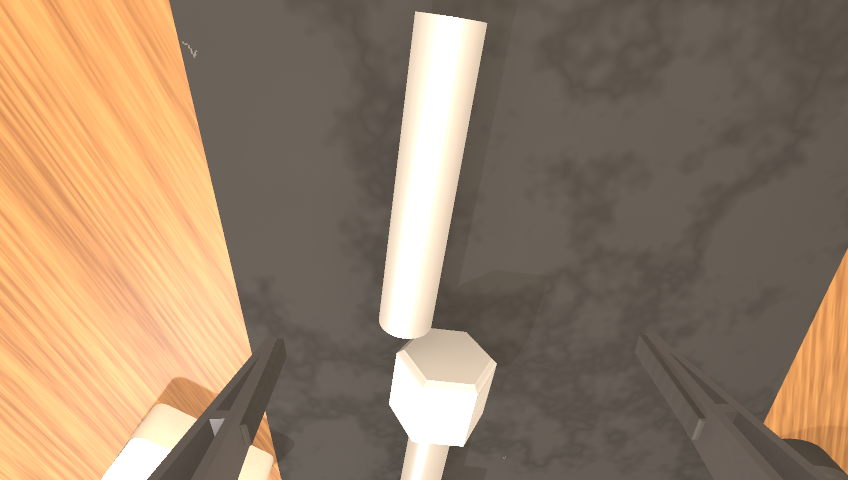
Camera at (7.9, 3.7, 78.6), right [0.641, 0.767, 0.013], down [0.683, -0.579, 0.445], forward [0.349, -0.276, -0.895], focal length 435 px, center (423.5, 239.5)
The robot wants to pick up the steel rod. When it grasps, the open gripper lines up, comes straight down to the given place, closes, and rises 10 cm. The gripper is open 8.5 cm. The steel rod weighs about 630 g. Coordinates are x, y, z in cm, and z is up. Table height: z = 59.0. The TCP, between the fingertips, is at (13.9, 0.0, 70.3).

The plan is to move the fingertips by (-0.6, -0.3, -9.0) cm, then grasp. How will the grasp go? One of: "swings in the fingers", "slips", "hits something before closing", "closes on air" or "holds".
slips
